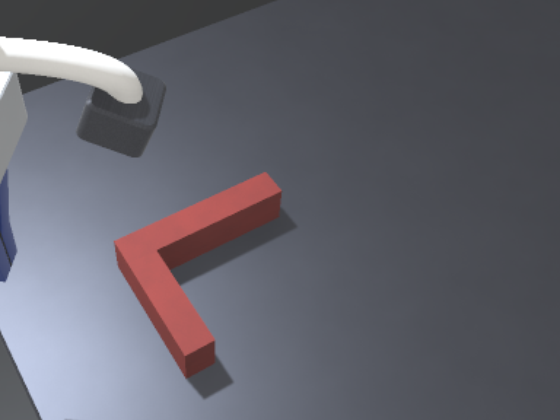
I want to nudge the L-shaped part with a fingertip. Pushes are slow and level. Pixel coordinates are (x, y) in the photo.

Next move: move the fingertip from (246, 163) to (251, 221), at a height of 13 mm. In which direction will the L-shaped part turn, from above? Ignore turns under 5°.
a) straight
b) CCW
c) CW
c
